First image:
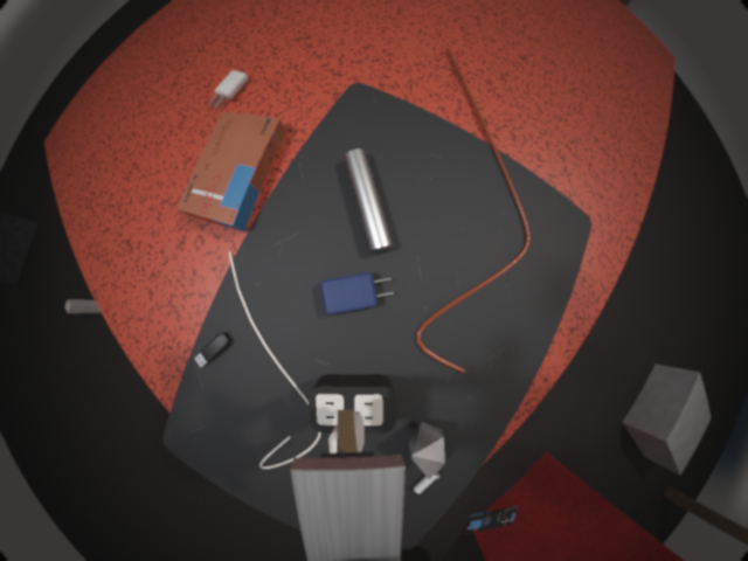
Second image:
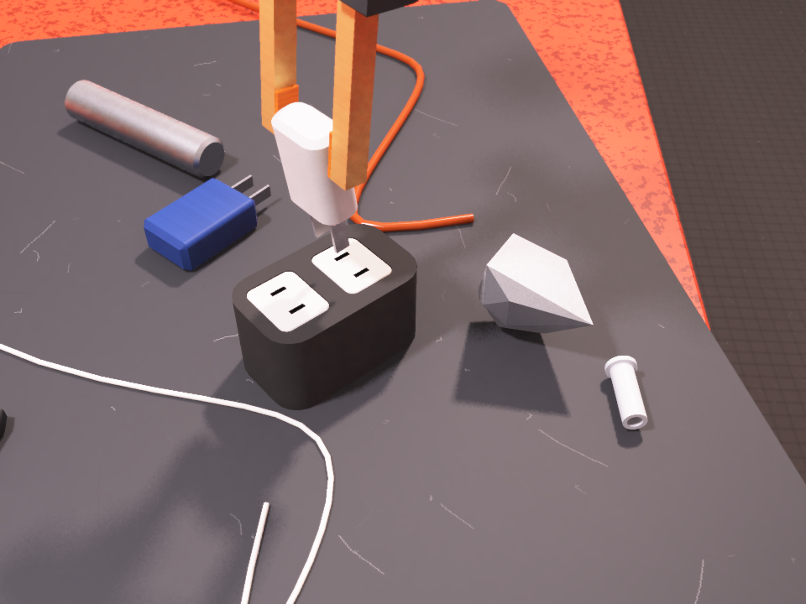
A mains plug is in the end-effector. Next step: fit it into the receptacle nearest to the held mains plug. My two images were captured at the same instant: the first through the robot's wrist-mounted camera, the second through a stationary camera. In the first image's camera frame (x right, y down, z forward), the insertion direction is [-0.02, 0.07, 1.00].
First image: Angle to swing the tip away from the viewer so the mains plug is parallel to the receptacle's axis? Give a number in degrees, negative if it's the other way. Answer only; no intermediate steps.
-2

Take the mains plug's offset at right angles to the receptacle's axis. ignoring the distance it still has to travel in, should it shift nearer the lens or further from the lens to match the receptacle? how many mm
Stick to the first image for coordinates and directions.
nearer the lens, 0.9 mm

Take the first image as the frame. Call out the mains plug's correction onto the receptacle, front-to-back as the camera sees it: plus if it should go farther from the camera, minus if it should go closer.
-0.9 mm

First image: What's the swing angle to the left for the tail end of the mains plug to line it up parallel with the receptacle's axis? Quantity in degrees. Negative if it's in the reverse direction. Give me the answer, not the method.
-7

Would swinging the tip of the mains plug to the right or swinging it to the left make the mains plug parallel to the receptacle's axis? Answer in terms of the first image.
Left

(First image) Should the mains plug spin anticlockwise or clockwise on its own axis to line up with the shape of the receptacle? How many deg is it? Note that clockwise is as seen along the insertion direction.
0°

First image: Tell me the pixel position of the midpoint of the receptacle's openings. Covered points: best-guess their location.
[368, 410]

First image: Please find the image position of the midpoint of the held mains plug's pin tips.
[356, 419]

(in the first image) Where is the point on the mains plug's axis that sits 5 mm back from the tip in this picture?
[355, 422]

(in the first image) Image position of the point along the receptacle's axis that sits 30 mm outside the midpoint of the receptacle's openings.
[368, 425]

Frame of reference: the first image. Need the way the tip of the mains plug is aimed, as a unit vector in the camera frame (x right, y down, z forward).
[0.09, 0.10, 0.99]

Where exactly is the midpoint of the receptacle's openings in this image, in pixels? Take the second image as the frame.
[351, 264]

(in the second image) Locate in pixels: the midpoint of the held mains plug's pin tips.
[332, 241]

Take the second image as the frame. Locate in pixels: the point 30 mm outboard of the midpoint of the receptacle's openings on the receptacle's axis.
[348, 206]

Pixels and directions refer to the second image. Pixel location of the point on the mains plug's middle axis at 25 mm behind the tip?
[321, 192]

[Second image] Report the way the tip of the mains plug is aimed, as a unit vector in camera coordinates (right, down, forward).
[0.10, 0.67, 0.74]

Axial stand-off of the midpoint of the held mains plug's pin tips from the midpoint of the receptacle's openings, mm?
17.8 mm

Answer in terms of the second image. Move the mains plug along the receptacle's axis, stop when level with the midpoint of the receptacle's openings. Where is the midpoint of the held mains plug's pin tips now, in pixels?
[334, 274]

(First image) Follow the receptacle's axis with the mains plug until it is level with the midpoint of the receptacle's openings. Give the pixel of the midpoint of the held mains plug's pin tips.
[357, 411]

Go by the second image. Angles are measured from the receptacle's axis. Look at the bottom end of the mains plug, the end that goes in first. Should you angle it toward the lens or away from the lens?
toward

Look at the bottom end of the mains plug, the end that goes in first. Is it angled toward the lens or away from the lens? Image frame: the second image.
away
